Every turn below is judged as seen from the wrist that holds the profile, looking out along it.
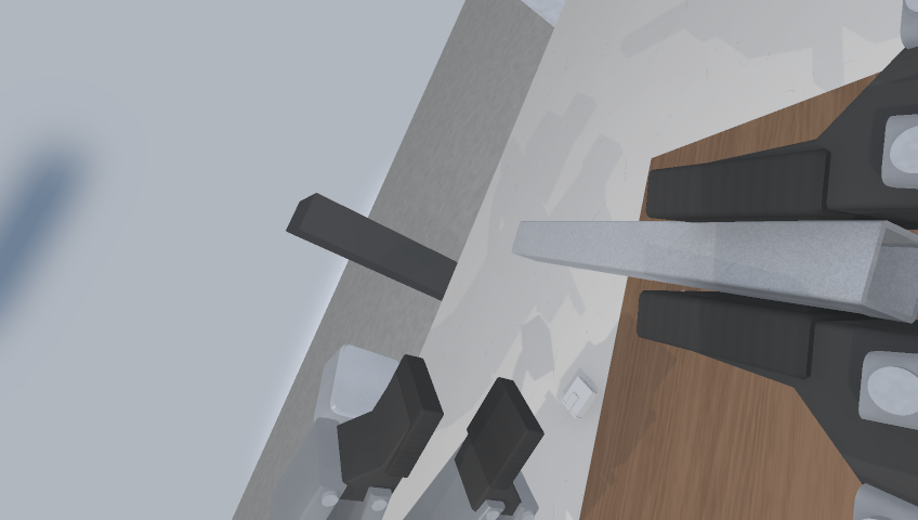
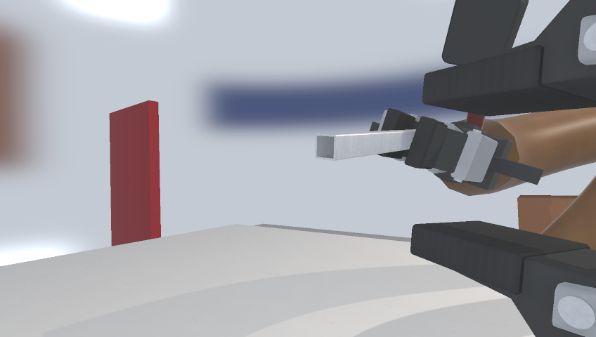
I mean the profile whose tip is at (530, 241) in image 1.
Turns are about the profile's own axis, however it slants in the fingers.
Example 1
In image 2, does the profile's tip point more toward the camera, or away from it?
toward

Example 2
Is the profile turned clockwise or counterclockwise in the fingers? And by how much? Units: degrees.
13° clockwise

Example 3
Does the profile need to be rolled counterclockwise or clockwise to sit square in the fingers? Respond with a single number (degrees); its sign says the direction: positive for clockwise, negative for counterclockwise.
-13
